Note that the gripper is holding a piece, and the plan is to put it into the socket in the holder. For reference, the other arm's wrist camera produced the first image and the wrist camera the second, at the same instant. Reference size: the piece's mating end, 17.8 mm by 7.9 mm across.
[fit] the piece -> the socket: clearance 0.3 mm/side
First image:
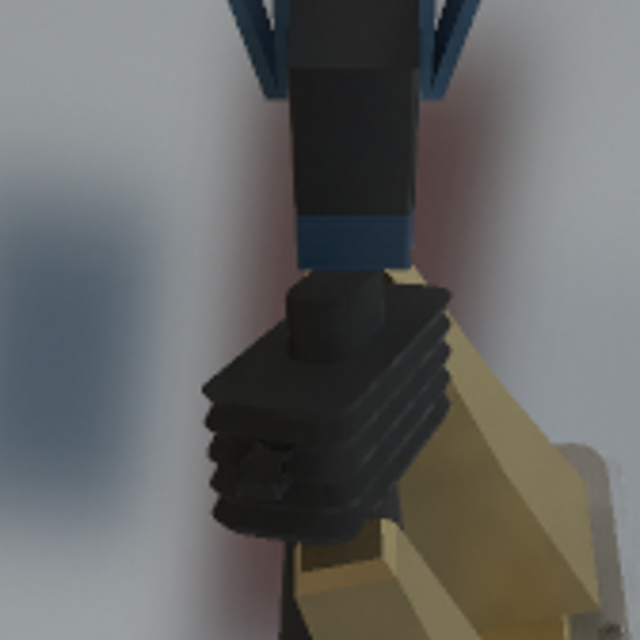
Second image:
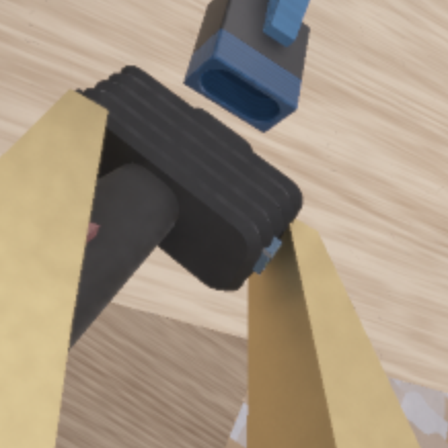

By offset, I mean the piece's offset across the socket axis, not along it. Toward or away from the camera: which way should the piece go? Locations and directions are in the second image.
Toward the camera

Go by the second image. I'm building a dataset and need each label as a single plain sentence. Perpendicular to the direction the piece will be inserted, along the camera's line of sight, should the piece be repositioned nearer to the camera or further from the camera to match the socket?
It should be repositioned nearer to the camera.

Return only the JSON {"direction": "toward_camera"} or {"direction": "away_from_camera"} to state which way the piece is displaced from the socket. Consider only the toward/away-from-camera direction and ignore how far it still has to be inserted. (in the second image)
{"direction": "away_from_camera"}

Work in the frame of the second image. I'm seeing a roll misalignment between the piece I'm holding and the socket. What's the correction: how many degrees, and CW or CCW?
20° CW

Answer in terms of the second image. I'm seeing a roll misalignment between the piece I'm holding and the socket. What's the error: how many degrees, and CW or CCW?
20° CCW

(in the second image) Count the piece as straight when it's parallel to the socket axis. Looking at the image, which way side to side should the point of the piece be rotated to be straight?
Left

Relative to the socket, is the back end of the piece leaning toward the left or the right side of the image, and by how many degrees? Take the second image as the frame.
Toward the left side, 24 degrees

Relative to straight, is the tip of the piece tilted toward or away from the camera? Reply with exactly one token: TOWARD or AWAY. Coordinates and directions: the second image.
AWAY

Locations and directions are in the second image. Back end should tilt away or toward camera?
away

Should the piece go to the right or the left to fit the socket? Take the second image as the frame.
It should go to the right.

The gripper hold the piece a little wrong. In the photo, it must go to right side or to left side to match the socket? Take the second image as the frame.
Right side

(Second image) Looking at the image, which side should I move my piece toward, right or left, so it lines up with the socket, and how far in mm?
Right, 2.1 mm

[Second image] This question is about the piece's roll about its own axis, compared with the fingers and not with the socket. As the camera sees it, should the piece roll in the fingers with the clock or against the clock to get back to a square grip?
with the clock
